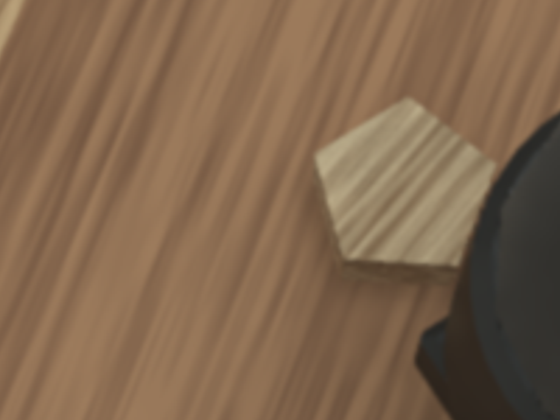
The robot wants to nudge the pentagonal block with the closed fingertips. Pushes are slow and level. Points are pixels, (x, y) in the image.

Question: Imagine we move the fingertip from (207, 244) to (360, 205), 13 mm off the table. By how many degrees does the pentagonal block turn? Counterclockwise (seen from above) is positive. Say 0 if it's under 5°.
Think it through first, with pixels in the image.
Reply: In the image, it goes mostly right.
The center of mass is at (401, 199). Projected to the push's height, it's at (402, 194).
The push's line passes through the center of mass.
Pushing right, through the center of mass, slides it with almost no turn.
Answer: 0
